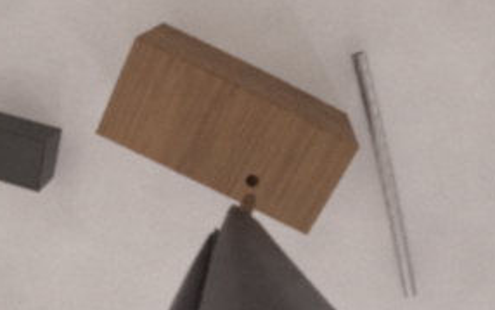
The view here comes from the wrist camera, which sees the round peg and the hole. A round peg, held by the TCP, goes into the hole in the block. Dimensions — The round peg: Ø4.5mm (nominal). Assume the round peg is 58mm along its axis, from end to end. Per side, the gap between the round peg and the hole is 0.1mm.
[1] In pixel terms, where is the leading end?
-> (249, 200)

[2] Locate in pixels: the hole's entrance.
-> (252, 181)

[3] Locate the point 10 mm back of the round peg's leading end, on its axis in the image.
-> (246, 207)

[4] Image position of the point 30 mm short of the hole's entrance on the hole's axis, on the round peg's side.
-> (246, 216)

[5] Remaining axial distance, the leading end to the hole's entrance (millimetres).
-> 22.3 mm

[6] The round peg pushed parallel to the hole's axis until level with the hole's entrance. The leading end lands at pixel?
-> (253, 175)

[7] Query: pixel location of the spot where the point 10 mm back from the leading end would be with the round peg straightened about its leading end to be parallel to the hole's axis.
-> (247, 213)

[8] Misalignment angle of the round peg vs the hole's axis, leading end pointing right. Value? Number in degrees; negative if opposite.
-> 3

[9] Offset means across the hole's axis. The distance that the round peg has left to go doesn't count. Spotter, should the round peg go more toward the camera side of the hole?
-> No

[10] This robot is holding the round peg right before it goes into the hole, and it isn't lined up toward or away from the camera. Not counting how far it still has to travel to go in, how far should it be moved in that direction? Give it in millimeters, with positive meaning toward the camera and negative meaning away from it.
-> -2.1 mm
